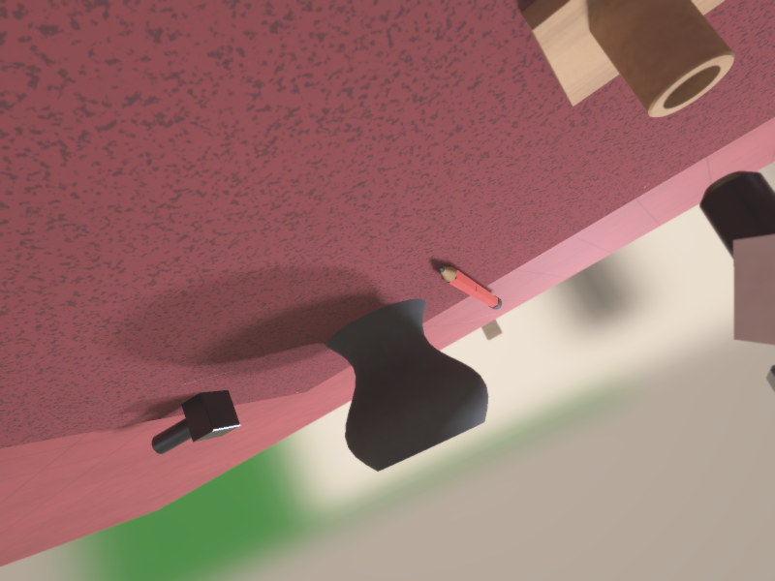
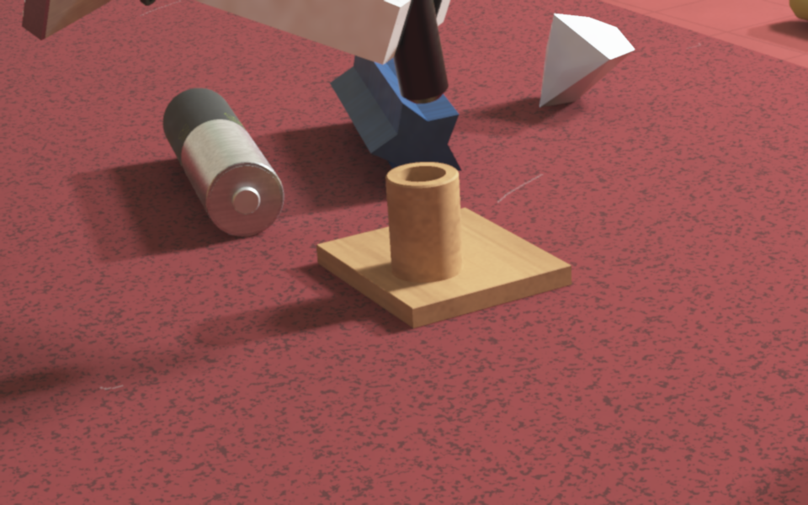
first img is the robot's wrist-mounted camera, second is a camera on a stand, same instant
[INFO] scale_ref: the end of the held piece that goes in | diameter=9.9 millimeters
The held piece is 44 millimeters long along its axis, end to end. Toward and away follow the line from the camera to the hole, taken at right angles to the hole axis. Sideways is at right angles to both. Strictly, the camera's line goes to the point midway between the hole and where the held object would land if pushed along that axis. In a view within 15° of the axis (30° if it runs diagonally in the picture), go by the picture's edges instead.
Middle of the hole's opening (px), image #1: (691, 88)
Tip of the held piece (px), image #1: (724, 183)
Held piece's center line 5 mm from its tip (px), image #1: (740, 207)
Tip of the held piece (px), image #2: (425, 97)
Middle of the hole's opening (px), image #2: (421, 173)
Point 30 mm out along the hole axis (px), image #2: (413, 33)
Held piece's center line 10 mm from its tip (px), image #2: (417, 51)
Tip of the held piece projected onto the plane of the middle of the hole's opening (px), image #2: (430, 180)
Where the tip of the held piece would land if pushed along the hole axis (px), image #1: (665, 103)
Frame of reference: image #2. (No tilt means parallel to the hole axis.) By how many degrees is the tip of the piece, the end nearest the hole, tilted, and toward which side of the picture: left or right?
7° to the right
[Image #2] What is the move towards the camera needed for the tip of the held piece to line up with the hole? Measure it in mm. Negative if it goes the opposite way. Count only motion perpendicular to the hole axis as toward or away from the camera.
-4.2
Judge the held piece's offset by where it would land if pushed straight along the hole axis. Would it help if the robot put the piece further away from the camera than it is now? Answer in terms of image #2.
Yes
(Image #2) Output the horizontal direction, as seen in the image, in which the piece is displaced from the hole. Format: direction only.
right
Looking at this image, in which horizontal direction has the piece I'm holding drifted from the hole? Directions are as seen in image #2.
To the right.
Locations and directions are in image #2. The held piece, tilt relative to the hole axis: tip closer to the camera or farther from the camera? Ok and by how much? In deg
7 deg farther
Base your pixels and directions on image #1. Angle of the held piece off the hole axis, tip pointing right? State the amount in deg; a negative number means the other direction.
1
